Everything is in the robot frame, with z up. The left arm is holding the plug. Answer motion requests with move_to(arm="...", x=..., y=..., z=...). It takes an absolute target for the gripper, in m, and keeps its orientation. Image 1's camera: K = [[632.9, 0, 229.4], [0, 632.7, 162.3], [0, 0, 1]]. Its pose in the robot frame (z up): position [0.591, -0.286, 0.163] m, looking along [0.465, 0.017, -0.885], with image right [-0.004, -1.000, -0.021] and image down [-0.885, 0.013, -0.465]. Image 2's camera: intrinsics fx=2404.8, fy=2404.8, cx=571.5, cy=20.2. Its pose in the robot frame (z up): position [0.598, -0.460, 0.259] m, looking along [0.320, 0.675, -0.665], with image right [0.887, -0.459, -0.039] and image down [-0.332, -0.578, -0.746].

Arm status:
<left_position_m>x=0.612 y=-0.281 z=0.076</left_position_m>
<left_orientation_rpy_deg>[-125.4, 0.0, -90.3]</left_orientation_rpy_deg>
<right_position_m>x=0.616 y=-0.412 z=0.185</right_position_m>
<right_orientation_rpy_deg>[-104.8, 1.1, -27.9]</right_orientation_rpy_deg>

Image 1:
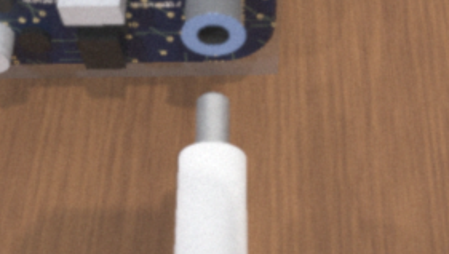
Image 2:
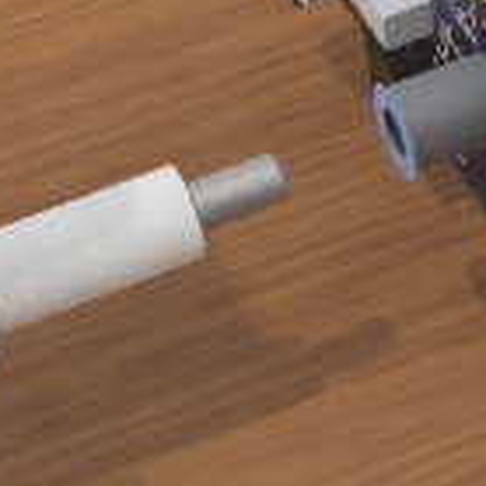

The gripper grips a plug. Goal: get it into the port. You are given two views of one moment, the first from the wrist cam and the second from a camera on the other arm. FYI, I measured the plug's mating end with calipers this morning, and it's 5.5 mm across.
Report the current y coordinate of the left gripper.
-0.281 m
